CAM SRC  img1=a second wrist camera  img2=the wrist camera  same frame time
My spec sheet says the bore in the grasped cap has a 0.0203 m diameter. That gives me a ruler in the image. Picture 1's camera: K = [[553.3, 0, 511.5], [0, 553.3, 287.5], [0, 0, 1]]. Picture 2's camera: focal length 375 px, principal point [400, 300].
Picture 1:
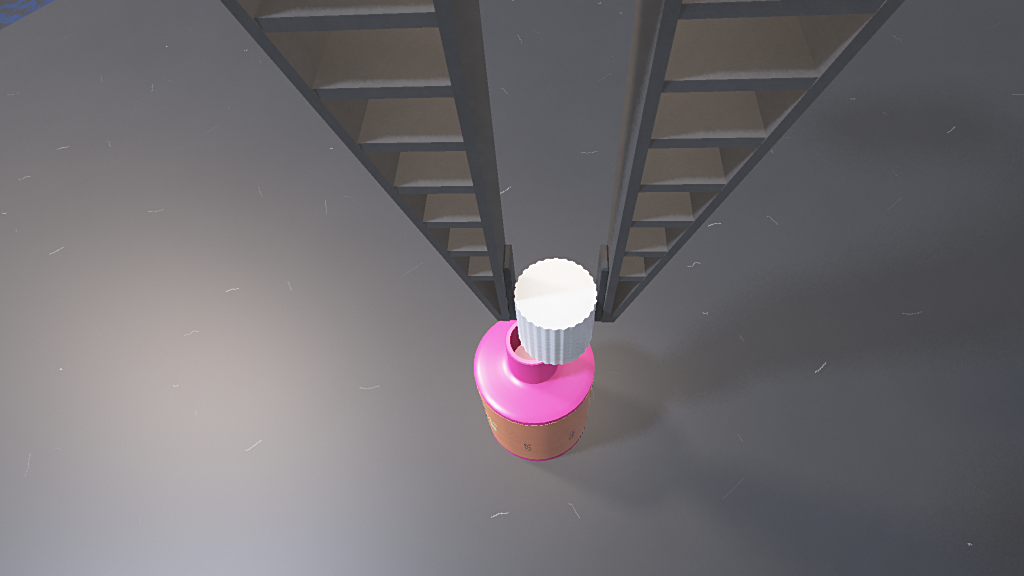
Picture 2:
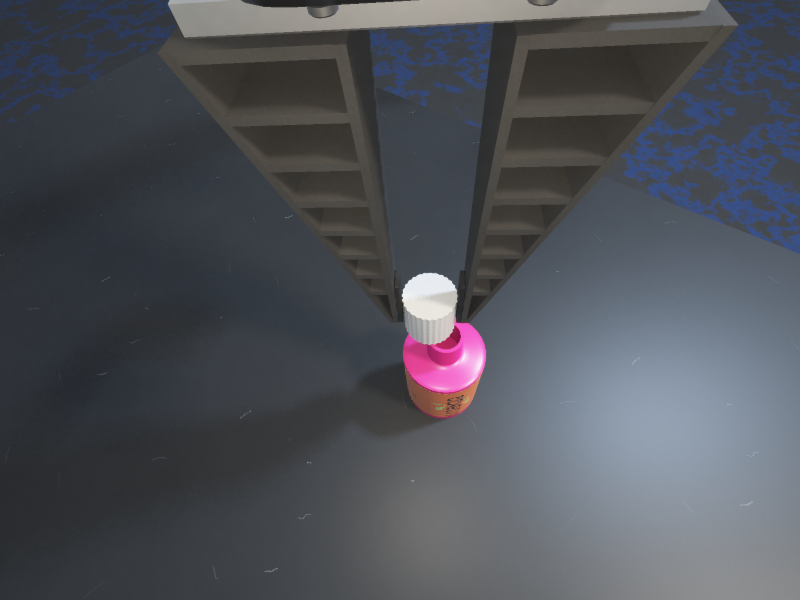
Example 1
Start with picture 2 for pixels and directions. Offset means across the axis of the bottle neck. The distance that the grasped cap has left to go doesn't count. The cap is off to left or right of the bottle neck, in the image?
Left
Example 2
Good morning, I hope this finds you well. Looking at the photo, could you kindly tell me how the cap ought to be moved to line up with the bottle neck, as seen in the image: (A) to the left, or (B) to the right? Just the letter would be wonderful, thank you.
B
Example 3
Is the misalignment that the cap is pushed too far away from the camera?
Yes
